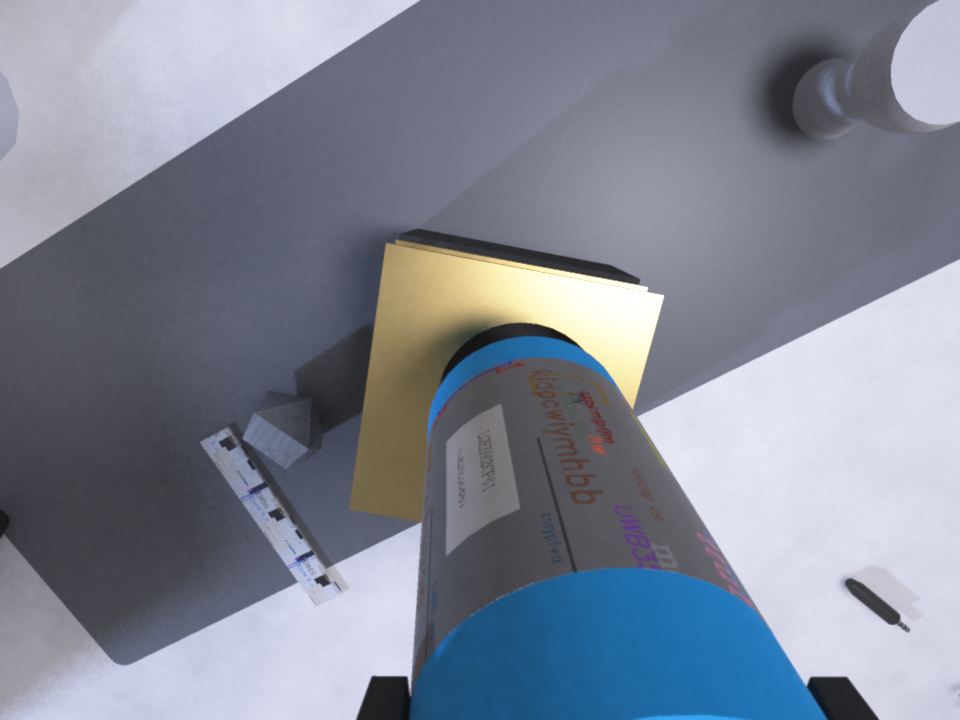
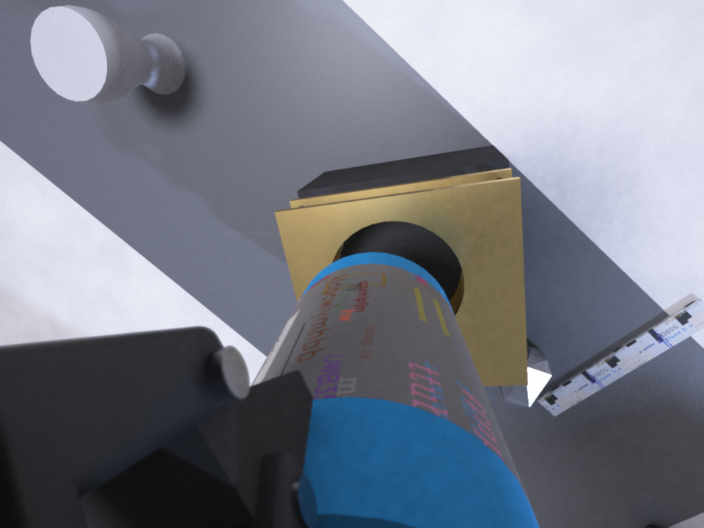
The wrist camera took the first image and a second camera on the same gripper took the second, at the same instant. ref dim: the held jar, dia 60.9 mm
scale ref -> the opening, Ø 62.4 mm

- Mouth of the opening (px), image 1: (519, 404)
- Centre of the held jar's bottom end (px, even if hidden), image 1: (525, 424)
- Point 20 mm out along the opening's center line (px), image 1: (522, 423)
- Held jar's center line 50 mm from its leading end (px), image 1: (552, 531)
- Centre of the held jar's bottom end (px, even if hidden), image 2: (373, 326)
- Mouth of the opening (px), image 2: (394, 285)
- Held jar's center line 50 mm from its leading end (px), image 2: (368, 401)
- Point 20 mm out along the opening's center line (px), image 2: (390, 306)
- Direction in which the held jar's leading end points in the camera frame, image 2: [0.08, -0.27, 0.96]
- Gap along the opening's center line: 33.9 mm
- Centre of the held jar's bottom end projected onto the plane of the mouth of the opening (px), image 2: (384, 288)
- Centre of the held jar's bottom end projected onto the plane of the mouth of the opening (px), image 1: (520, 390)
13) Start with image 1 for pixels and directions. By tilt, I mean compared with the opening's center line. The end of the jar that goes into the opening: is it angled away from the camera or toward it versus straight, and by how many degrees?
Toward the camera, 8.7°
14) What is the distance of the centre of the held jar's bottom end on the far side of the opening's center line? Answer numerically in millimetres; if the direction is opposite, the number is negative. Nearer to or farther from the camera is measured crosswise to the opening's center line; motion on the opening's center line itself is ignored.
-5.2
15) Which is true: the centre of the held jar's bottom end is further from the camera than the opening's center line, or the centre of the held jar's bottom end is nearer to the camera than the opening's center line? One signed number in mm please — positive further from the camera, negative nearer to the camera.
-5.2
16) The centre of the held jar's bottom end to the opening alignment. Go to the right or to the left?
Left
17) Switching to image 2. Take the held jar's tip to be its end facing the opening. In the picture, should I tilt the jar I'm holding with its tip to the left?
No
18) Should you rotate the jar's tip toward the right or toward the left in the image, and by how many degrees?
Toward the right, 4.9°
